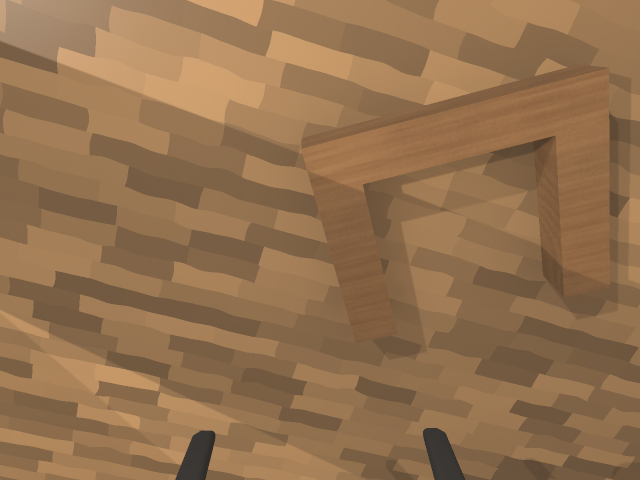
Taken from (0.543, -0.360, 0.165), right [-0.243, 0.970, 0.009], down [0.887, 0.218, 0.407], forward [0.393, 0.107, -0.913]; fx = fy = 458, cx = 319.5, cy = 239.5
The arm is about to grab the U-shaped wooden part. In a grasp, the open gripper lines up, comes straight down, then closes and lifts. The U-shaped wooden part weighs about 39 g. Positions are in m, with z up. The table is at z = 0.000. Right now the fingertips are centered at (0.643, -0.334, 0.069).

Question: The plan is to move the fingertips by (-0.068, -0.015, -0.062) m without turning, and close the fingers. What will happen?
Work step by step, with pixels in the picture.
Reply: Open fingertips: (238, 143) and (408, 142)
Their height above the table: 0.007 m
Way in: a finger hits the U-shaped wooden part at (429, 147).
Answer: A finger hits the U-shaped wooden part on the way in.

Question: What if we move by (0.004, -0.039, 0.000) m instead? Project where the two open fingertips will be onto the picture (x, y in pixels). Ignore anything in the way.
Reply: (73, 422) and (285, 420)

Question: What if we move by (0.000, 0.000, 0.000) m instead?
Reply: (215, 435) and (423, 433)
